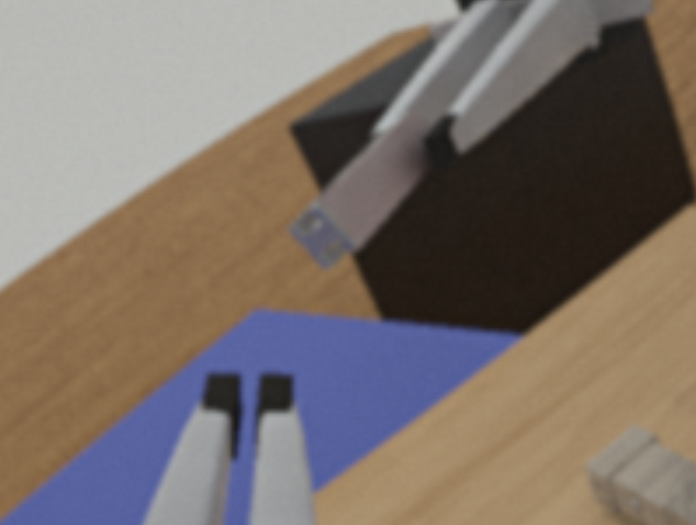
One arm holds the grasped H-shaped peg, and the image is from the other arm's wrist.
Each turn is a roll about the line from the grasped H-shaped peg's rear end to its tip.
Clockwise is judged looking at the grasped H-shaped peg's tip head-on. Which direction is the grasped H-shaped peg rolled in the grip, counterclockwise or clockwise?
counterclockwise
